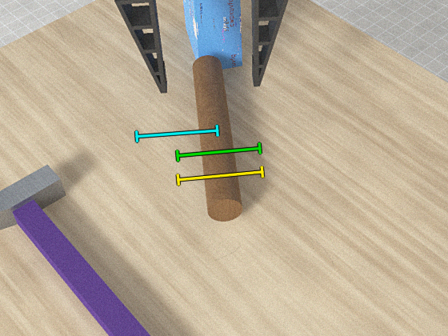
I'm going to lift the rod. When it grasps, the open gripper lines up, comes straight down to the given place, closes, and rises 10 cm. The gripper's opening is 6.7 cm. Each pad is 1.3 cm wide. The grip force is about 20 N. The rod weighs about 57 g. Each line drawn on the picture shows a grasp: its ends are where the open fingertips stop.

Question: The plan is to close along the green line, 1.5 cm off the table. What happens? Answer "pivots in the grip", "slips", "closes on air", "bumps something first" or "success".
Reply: success
